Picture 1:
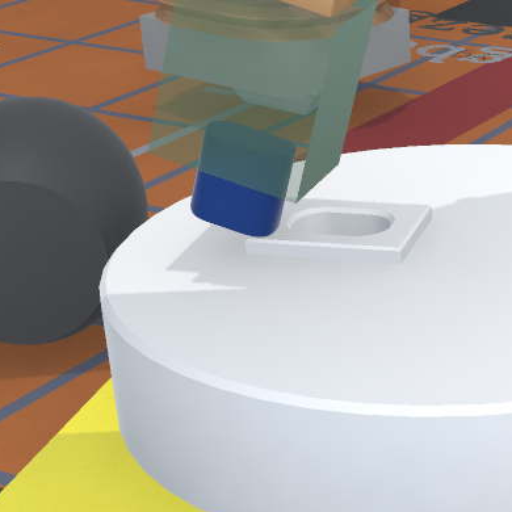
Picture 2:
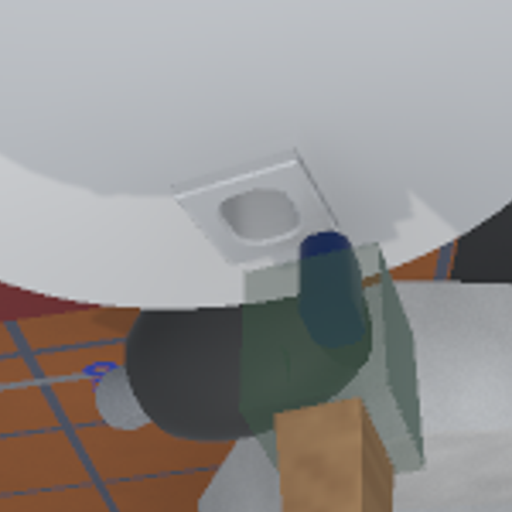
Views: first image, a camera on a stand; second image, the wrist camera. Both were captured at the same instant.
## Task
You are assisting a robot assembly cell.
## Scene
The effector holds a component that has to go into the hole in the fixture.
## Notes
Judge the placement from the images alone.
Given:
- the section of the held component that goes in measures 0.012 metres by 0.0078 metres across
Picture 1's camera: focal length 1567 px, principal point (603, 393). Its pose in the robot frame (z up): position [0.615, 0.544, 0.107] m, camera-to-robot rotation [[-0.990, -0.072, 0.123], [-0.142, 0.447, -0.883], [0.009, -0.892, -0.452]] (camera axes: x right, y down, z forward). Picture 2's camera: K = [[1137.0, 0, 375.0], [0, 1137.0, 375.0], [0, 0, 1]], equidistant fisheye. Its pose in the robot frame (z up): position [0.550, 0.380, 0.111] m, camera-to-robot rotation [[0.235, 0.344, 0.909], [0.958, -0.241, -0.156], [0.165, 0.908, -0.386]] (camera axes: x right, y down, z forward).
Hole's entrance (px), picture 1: (341, 221)
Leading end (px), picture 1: (234, 219)
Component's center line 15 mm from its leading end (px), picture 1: (255, 117)
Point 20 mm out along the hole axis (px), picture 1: (331, 80)
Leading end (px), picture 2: (330, 258)
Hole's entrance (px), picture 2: (260, 218)
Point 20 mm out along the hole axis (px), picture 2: (279, 347)
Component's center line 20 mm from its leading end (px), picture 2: (333, 364)
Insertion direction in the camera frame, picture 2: [-0.17, -0.91, 0.39]
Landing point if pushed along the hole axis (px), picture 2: (328, 248)
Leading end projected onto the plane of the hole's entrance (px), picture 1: (235, 231)
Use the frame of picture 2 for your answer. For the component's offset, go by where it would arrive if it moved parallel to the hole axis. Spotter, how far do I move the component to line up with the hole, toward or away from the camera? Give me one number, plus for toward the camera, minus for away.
+11.4 mm
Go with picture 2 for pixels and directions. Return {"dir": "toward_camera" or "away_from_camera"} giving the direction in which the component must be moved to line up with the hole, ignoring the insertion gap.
{"dir": "toward_camera"}
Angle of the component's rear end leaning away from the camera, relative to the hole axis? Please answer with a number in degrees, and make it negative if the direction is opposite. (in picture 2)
-15
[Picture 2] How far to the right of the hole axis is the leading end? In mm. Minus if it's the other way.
8.9
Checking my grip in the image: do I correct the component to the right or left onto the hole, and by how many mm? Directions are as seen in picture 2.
Left, 8.9 mm
